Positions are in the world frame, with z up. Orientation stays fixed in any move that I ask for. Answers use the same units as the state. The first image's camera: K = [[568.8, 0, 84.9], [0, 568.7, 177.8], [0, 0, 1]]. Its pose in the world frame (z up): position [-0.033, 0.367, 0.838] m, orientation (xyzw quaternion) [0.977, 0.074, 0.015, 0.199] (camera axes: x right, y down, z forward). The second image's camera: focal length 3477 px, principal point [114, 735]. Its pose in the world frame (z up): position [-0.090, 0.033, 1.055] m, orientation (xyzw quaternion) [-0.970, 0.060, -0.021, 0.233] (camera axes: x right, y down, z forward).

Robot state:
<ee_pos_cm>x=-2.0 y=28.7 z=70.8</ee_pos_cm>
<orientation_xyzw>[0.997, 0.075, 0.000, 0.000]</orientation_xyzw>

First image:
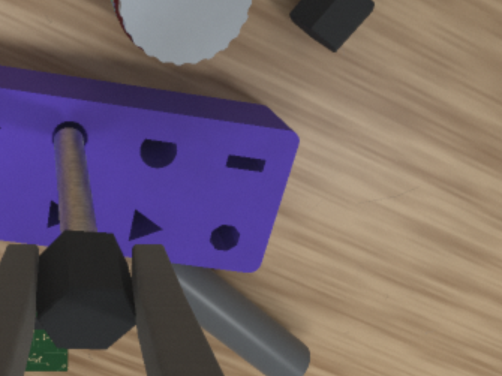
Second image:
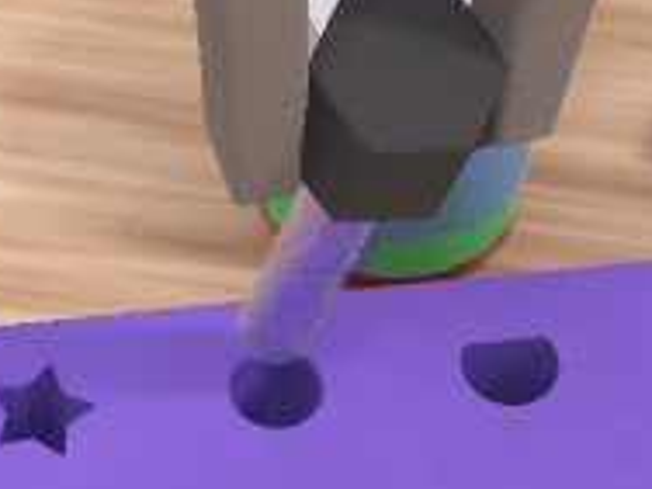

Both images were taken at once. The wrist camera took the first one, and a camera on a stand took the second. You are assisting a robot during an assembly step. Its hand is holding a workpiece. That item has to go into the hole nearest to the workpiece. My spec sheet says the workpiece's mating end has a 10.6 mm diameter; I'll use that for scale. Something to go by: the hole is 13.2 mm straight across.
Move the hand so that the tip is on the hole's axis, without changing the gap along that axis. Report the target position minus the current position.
x=0.1 y=-0.3 z=0.0
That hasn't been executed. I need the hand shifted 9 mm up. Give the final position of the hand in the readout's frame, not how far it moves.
x=-2.0 y=28.7 z=71.7
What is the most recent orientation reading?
[0.997, 0.075, 0.000, 0.000]
